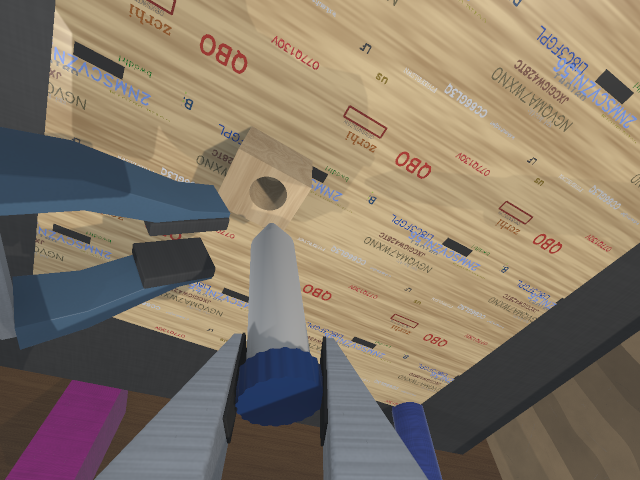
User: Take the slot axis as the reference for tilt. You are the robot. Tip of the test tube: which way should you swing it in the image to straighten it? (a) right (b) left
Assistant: a
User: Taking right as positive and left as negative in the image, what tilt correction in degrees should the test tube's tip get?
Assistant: 8°
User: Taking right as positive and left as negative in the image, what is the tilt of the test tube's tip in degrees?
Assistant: -8°
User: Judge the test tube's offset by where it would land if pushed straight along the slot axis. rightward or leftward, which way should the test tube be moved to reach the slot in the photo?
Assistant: leftward
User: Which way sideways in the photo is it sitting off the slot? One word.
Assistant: right
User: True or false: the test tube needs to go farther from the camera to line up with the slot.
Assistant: False
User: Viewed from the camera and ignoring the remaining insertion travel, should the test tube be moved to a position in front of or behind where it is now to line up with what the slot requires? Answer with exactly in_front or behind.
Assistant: in_front
